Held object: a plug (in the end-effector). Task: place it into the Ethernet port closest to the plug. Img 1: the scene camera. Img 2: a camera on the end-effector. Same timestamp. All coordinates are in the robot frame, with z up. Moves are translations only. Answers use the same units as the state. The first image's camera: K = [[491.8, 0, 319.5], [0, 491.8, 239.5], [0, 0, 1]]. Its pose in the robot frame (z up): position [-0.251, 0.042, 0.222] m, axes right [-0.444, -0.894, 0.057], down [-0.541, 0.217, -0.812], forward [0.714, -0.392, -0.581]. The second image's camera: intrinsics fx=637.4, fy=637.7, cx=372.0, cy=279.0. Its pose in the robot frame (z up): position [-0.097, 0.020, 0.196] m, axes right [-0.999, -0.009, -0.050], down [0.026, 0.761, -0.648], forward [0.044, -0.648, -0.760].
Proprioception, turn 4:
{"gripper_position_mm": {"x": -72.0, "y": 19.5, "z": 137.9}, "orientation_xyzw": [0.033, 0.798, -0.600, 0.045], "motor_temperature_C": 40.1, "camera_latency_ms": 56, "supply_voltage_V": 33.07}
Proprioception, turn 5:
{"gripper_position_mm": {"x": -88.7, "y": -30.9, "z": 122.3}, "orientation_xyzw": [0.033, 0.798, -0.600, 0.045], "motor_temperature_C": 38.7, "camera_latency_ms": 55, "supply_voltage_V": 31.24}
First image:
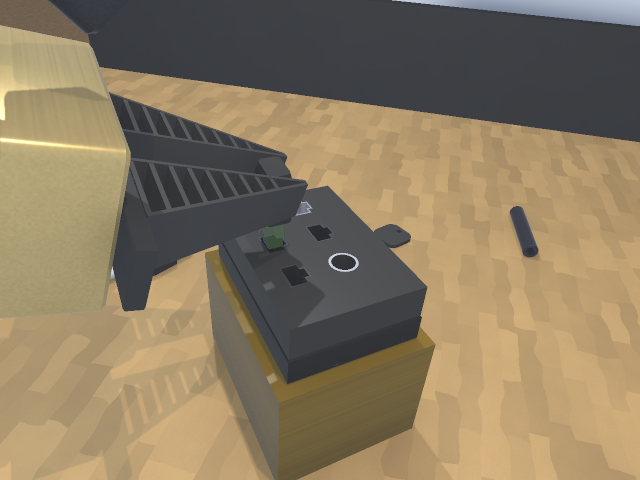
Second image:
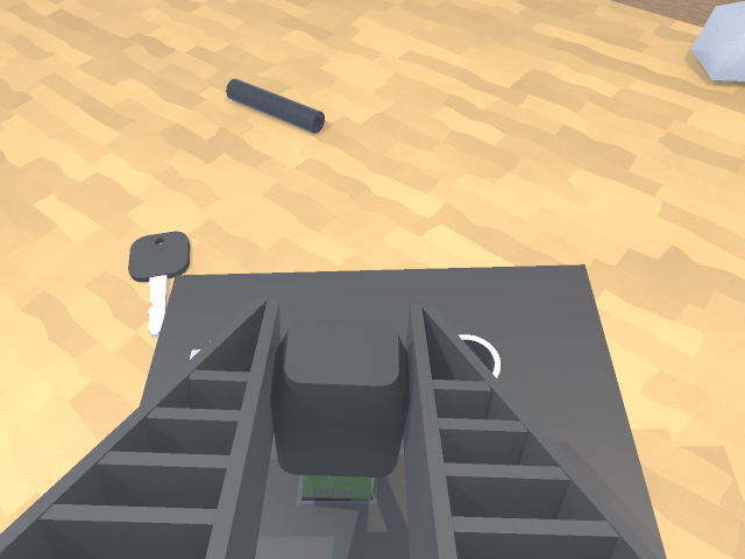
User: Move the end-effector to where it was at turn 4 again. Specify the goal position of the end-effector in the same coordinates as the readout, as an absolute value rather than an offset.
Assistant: {"x": -72.0, "y": 19.5, "z": 137.9}

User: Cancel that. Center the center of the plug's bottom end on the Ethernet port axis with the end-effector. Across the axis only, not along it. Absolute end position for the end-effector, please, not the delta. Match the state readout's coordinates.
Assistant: {"x": -88.6, "y": -31.7, "z": 122.3}

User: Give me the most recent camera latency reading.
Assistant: 55 ms
